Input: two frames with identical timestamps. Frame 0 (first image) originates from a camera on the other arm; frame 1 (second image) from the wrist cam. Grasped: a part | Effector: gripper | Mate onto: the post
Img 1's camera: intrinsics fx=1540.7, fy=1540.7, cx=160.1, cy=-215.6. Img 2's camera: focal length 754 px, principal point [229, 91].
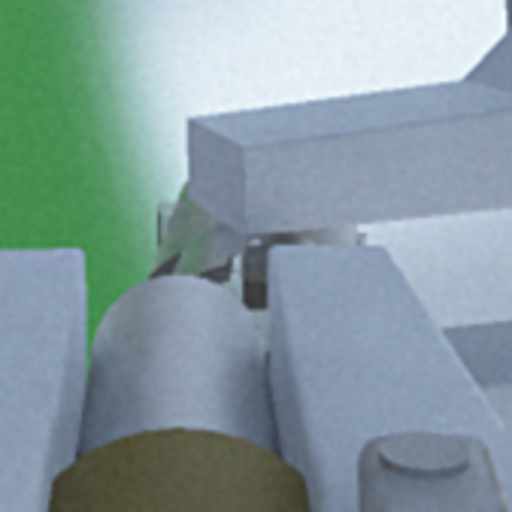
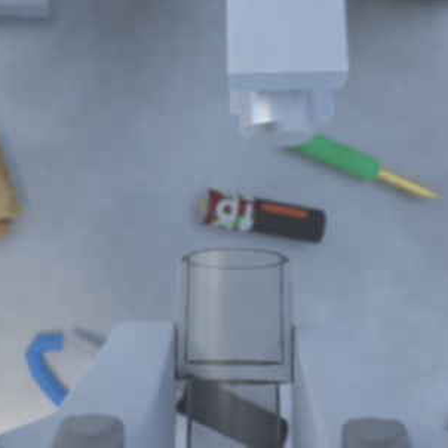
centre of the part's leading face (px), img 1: [245, 361]
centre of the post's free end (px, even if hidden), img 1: [178, 356]
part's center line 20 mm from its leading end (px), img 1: [253, 301]
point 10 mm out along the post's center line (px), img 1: [177, 317]
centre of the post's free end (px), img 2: [279, 139]
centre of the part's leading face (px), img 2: [235, 259]
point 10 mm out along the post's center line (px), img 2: [281, 191]
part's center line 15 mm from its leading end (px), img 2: [234, 352]
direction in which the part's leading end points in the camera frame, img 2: [0.01, -0.92, 0.39]
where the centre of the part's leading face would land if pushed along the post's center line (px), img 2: [232, 130]
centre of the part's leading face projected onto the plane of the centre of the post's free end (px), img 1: [258, 457]

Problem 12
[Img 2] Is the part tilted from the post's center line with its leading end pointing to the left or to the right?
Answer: right

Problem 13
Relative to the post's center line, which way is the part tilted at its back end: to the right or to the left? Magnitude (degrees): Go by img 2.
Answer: 2° left

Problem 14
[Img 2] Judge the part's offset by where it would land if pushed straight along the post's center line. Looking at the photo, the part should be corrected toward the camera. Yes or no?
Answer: No

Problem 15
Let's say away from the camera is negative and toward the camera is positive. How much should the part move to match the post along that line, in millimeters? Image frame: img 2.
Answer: -6.9 mm

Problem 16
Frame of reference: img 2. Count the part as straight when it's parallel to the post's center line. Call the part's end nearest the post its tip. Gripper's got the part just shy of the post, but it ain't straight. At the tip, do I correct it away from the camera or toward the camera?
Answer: Toward

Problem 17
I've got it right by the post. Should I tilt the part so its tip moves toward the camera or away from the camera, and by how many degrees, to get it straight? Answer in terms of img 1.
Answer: Tip away from the camera, 2°

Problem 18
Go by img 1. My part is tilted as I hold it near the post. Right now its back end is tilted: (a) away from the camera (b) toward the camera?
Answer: a
